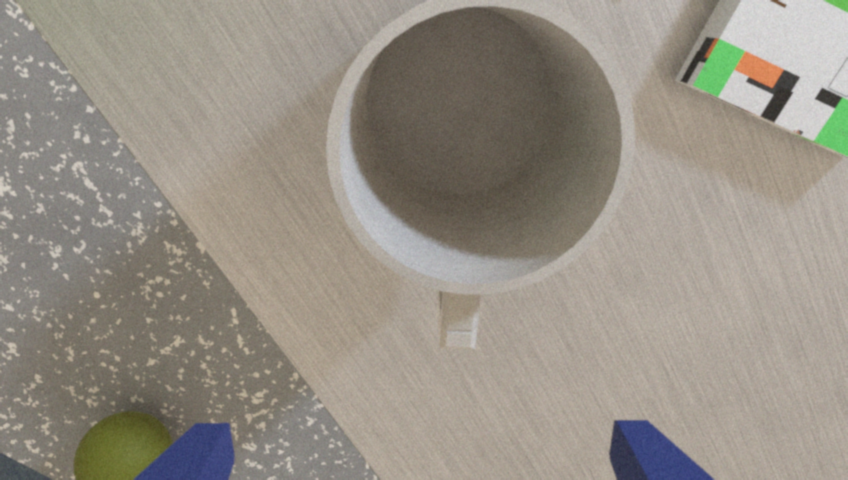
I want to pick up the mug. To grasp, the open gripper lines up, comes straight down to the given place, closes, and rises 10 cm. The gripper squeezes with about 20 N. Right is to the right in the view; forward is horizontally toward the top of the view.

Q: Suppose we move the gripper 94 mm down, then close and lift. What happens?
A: It's held firmly, and lifts cleanly.

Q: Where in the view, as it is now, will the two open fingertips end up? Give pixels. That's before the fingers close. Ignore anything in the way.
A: [307, 266] and [535, 265]

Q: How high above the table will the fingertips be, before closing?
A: 43 mm
